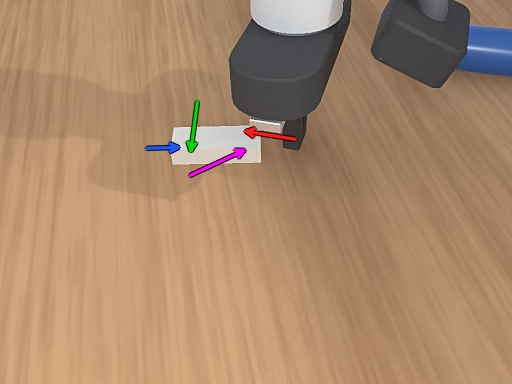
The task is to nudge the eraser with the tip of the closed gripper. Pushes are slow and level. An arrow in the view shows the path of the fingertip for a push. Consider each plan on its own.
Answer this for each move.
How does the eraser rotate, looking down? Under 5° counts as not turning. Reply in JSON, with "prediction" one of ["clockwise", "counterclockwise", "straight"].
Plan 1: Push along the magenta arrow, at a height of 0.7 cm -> {"prediction": "counterclockwise"}
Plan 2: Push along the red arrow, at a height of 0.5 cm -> {"prediction": "counterclockwise"}
